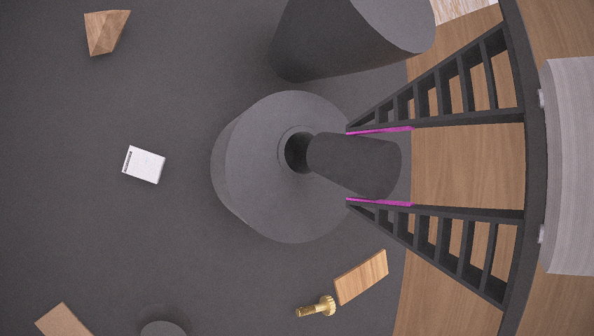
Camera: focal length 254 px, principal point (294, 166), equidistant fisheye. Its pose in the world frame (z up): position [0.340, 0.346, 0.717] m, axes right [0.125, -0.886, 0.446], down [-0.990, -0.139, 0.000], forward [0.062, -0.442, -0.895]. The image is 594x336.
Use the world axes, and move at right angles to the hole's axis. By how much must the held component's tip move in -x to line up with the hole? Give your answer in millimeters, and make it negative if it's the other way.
-0.9
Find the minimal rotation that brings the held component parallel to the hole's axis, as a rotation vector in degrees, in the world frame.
[-15, 12, 0]
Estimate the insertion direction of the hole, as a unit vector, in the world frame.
[0.00, 0.00, -1.00]
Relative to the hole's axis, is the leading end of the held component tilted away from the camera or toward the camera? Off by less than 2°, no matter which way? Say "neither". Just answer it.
Toward
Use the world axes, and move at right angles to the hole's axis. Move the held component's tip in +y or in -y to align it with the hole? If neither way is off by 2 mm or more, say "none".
none
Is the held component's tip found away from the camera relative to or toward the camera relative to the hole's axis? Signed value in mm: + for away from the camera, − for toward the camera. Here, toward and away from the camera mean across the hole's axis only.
-0.2
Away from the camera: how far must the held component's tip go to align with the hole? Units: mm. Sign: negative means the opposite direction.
0.2
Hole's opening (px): (303, 152)
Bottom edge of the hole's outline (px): (305, 174)
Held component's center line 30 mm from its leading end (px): (374, 168)
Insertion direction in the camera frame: [-0.45, 0.00, 0.89]
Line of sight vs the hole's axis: 29°
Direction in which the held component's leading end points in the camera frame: [-0.62, -0.24, 0.75]
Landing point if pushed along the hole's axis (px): (303, 154)
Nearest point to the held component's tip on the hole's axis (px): (322, 150)
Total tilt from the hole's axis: 19°
